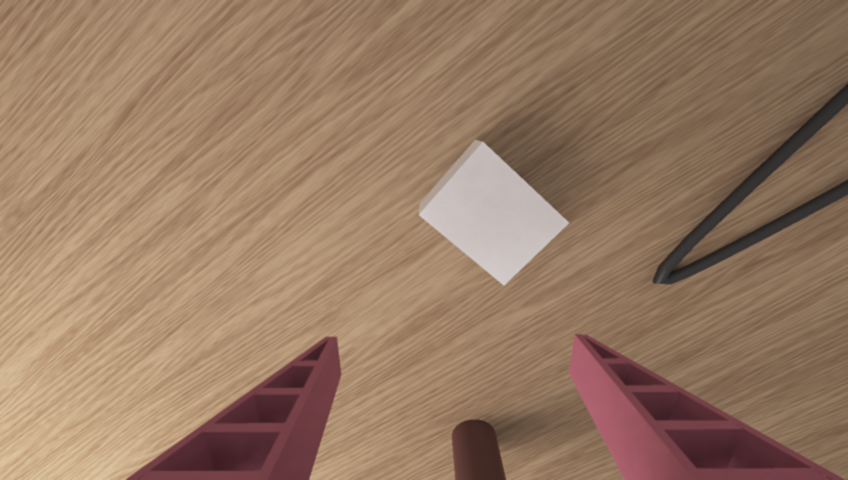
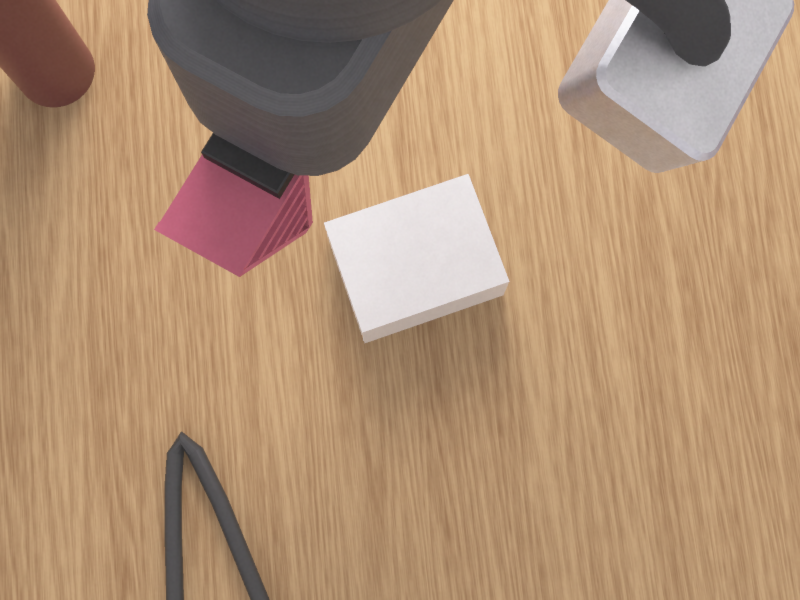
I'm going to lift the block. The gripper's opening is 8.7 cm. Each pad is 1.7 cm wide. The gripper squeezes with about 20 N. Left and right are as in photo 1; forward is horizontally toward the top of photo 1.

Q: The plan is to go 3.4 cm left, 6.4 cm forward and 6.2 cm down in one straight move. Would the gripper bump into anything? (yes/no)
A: yes
